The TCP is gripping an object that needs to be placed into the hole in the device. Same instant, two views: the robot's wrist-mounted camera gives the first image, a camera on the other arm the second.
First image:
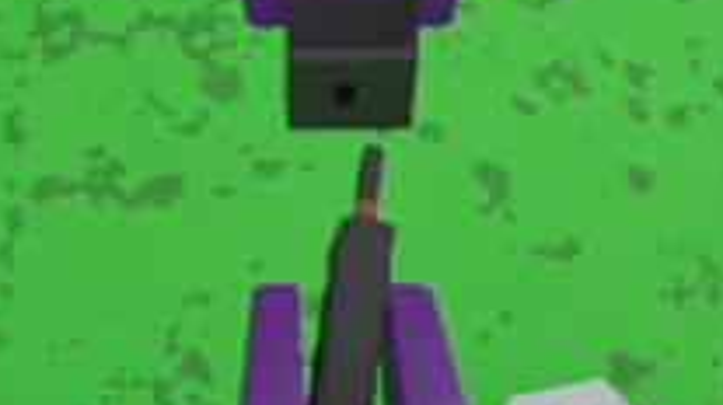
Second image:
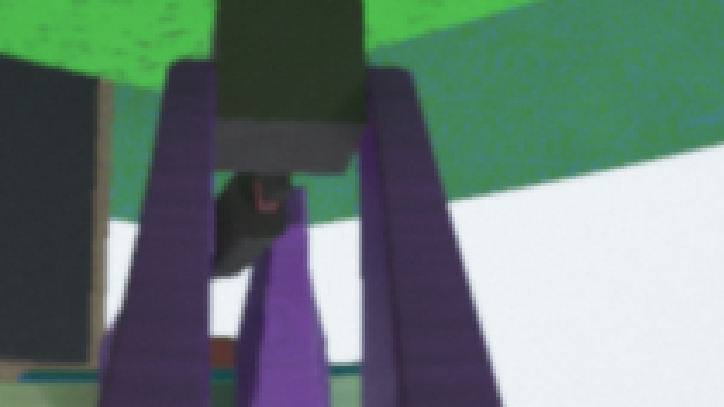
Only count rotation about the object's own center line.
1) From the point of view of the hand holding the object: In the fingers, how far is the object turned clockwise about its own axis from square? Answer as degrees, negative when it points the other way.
5
